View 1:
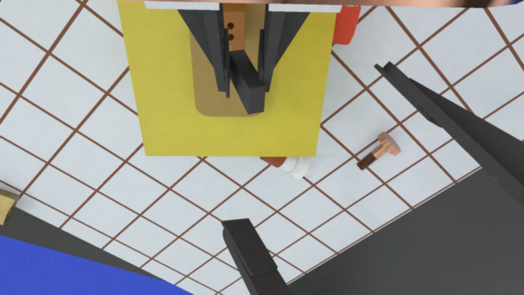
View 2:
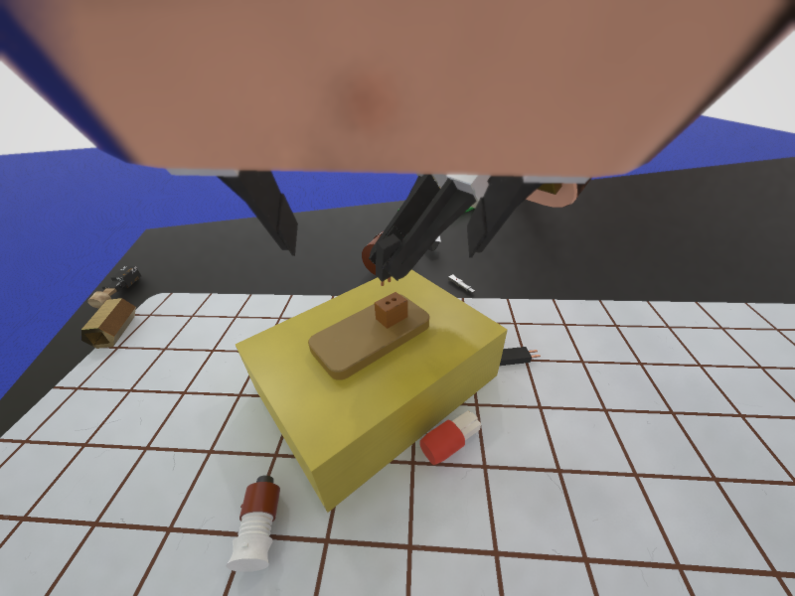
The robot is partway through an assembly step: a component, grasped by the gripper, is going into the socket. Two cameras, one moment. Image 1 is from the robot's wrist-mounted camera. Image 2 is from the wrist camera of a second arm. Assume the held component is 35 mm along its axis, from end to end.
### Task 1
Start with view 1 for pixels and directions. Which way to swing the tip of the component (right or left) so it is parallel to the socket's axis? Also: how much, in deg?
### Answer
right, 17°
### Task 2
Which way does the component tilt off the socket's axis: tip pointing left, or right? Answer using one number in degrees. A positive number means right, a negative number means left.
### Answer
-17
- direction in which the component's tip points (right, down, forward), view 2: [-0.07, 0.58, 0.81]
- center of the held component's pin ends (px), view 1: (230, 52)
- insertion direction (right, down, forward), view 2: [0.03, 0.79, 0.61]
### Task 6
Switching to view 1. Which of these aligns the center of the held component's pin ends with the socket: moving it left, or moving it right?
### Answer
left
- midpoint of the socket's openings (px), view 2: (390, 301)
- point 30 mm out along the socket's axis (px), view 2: (388, 260)
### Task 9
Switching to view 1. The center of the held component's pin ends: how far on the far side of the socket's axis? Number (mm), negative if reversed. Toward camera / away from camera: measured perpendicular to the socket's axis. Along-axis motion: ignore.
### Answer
3.2
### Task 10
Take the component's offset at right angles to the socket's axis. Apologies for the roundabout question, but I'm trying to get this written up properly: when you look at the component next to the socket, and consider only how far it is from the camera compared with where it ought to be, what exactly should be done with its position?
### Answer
Move it closer to the camera
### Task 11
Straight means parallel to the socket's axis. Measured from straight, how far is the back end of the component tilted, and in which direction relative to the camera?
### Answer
5°, away from the camera
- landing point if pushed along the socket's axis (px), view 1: (231, 39)
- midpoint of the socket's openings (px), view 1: (230, 31)
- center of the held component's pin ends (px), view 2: (385, 283)
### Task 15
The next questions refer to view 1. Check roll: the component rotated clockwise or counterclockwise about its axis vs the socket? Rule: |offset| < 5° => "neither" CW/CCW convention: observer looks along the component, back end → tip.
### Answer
neither
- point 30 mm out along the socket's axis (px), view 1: (228, 59)
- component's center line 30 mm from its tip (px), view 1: (252, 93)
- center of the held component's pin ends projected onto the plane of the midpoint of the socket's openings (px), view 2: (387, 303)
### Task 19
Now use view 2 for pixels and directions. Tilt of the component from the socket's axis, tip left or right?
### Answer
left
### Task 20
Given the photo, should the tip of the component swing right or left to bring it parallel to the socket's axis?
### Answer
right
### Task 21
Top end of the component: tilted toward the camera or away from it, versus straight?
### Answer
Toward
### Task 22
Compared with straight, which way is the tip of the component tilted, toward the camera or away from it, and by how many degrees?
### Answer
Away from the camera, 17°
